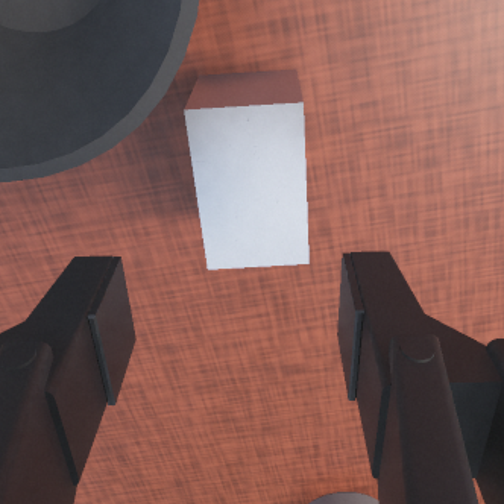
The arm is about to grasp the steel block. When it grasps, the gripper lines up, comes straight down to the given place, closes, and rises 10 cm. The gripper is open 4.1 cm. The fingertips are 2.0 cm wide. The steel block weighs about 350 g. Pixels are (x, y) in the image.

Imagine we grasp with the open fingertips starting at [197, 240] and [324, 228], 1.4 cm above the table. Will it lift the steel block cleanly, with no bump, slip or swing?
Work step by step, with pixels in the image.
Way in: clear.
The fingers overlap it by 1.9 cm from their tips.
Width at the pads: 2.9 cm
Once gripped, the pads press on it head-on.
Weight: about 350 g
Center of mass: [253, 167], 2.1 cm horizontally from the middle of where it's gripped
The pads can hold that.
Answer: Yes
